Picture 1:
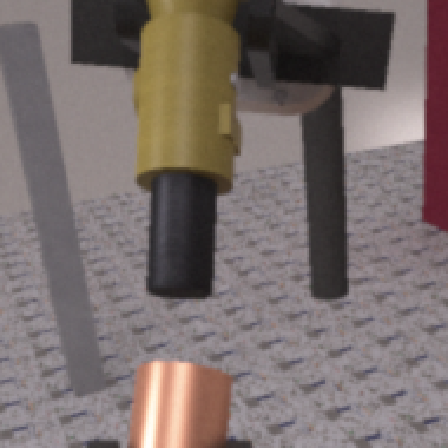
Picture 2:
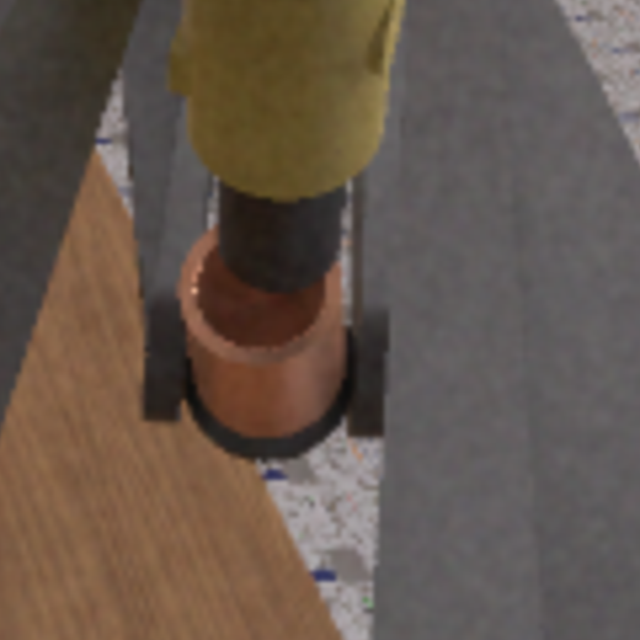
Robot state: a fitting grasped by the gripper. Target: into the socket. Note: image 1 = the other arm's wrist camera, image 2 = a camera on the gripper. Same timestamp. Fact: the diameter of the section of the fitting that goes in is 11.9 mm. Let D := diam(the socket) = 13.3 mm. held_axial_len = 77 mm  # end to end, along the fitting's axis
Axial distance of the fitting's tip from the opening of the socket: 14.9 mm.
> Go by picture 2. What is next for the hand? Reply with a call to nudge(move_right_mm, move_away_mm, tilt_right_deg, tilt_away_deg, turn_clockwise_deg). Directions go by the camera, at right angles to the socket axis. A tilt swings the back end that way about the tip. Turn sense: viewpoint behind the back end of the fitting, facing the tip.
nudge(-2.2, 2.4, -4, -8, 0)
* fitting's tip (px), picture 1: [179, 294]
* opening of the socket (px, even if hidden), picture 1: [185, 374]
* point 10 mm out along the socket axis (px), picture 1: [191, 318]
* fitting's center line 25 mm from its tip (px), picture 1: [185, 154]
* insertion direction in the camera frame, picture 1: [-0.09, 0.98, -0.18]
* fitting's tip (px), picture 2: [279, 240]
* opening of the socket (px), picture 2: [261, 284]
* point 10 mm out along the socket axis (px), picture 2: [256, 242]
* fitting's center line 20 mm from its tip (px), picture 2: [285, 112]
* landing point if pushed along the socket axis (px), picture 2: [285, 304]
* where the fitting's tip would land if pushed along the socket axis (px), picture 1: [170, 375]
